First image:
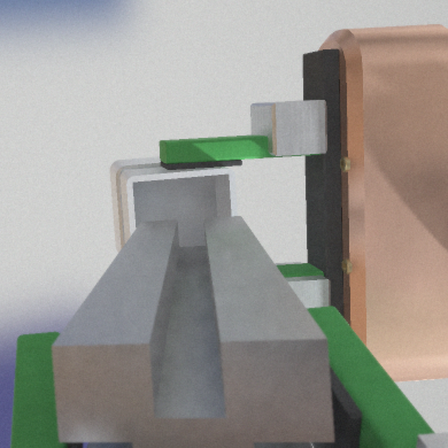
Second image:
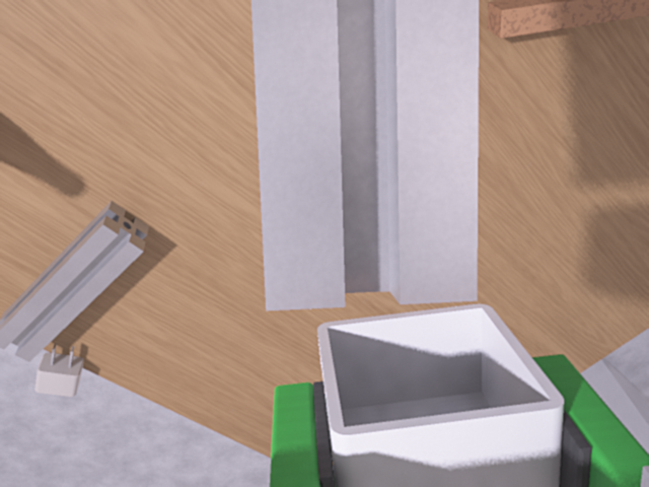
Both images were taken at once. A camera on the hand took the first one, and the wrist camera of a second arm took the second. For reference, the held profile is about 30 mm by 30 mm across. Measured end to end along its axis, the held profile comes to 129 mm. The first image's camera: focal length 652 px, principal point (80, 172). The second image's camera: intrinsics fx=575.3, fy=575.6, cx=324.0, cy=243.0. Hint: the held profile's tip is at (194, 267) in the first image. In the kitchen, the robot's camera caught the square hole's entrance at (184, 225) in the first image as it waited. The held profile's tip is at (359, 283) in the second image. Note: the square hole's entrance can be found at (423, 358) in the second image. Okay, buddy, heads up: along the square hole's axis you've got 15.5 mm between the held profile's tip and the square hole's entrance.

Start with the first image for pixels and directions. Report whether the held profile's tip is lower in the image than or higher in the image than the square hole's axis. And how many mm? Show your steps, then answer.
Tip at (194, 267), square hole at (184, 225)
Gap along the axis ≈ 15.5 mm
Pushed straight in, it lands at (184, 256)
Its miss has a component of 30.4 px toward the bottom of the picture
Scale that way ≈ 3.01 px/mm
Offset = 30.4 / 3.01 = 10.1 mm
So: Lower, 10.1 mm
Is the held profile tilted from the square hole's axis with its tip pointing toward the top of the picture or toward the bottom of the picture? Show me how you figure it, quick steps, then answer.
Tip at (194, 267)
50 mm back along its center line: (194, 307)
If it were straight, that would be at (240, 320)
The difference has a component of 12.7 px toward the top of the picture
At about 4.26 px/mm, that's 12.7 / 4.26 = 3.0 mm
Its back end leans asin(3.0 / 50) = 3° that way, so its tip points toward the bottom of the picture
So: Down
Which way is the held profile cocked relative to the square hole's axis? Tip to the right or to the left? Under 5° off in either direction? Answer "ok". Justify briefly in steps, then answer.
Tip at (194, 267)
50 mm back along its center line: (194, 307)
If it were straight, that would be at (240, 320)
The difference has a component of 45.1 px to the left
At about 4.33 px/mm, that's 45.1 / 4.33 = 10.4 mm
Its back end leans asin(10.4 / 50) = 12° that way, so its tip points to the right
So: Right
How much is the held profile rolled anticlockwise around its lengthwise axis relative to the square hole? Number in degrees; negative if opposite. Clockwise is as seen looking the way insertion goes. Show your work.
Across its tip, its midline runs from (144, 269) to (244, 265)
Matched to the square hole, that would run from (144, 269) to (244, 265)
So it's rolled about 0°
So: 0
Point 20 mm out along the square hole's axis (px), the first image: (197, 238)
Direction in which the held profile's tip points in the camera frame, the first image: [0.17, -0.04, 0.98]
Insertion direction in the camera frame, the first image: [-0.04, -0.10, 0.99]
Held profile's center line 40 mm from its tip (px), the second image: (353, 34)
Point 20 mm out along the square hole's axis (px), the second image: (419, 252)
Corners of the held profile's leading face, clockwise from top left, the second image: (271, 270), (426, 264), (477, 300), (266, 310)
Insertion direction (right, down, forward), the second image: [0.09, 0.93, 0.34]
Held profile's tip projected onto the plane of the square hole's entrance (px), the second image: (366, 363)
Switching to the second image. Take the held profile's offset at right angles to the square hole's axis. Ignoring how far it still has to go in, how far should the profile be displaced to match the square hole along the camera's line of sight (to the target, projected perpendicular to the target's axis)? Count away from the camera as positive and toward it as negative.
+0.9 mm
